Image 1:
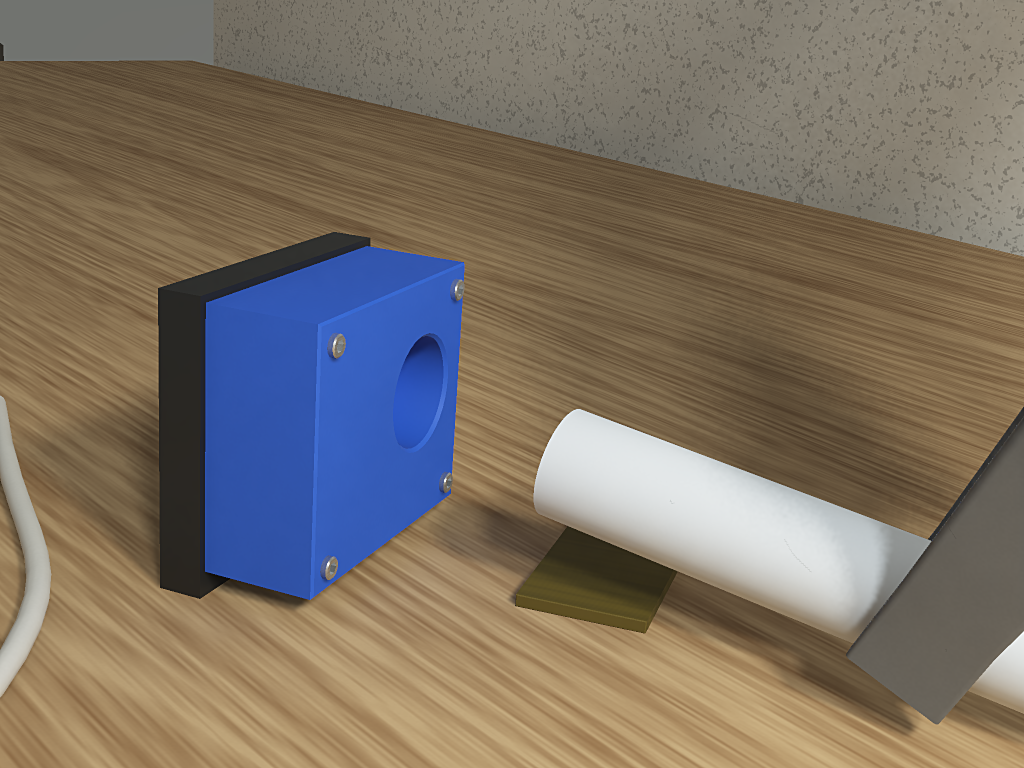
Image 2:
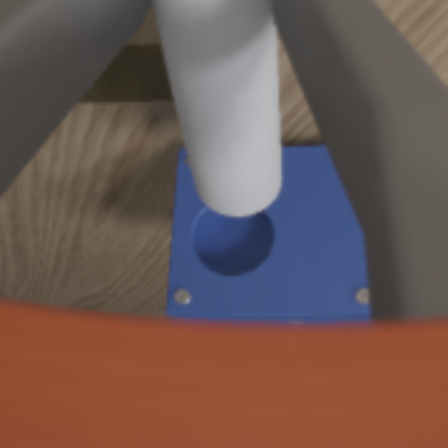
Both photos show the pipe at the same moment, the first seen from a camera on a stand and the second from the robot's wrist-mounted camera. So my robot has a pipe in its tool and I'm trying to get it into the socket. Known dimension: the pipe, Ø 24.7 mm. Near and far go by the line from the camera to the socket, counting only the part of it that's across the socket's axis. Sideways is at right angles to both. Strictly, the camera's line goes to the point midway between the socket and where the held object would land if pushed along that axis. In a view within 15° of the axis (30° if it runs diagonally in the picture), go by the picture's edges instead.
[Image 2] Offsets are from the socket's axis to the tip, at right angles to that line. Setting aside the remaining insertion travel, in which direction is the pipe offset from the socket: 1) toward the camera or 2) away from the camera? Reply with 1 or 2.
2
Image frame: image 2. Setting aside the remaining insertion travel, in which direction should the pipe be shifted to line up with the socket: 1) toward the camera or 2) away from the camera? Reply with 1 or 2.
1
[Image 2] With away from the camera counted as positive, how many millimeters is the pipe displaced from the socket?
2.0 mm
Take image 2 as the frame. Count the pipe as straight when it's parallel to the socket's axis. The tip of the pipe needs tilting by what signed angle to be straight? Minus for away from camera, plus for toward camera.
-4.5°
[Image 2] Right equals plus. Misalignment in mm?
9.9 mm
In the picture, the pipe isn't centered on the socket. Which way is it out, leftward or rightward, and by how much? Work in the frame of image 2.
Rightward, 9.9 mm
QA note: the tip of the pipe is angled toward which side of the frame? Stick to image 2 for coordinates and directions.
Left
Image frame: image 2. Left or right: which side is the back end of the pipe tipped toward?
Right
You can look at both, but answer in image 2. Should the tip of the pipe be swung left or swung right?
It should be swung right.
